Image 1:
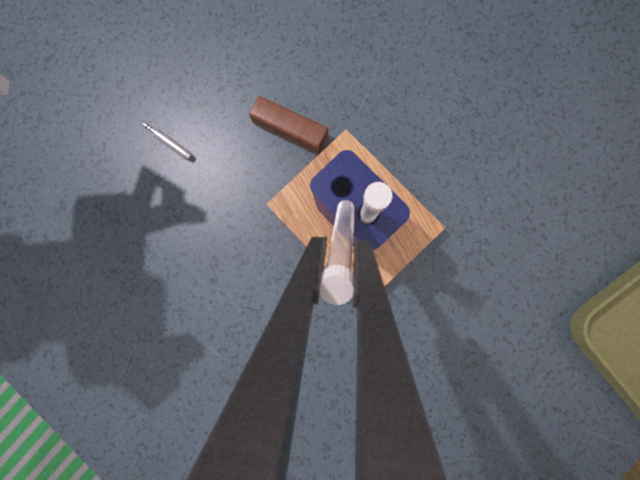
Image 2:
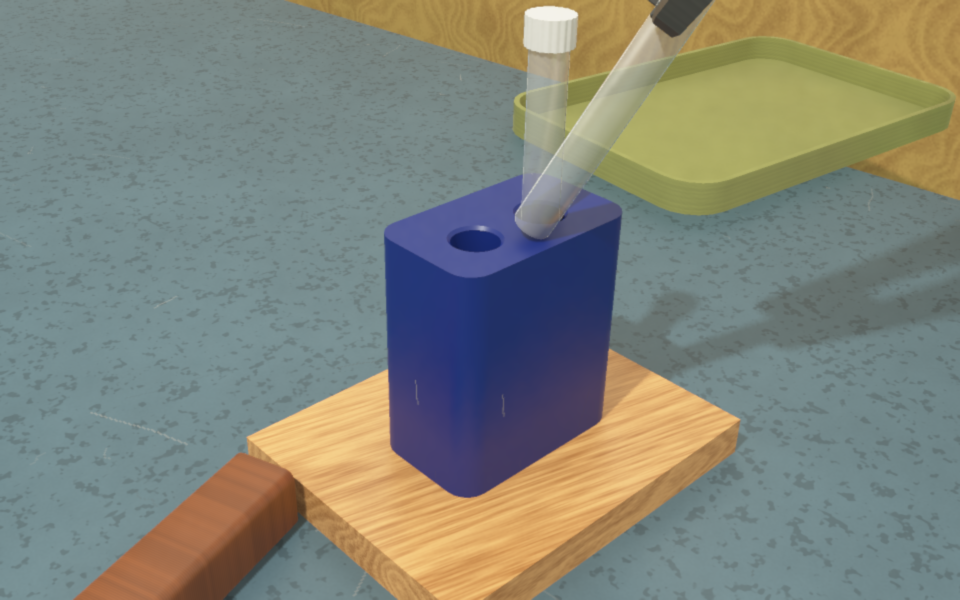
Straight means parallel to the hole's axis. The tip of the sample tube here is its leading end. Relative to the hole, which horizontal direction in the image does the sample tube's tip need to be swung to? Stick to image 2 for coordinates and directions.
Right
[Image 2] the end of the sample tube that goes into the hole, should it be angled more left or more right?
right
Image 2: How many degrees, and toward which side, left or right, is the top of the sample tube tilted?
29 degrees, right
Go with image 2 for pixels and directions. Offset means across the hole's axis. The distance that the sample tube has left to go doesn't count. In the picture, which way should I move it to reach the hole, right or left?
left
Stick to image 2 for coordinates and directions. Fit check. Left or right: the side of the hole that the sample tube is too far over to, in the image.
Right
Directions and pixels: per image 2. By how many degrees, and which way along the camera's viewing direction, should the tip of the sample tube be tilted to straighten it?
3° toward the camera
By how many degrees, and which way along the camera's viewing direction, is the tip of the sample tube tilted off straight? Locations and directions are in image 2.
3° away from the camera
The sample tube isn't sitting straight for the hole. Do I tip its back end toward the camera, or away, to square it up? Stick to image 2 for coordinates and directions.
Away
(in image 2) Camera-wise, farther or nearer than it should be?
Farther
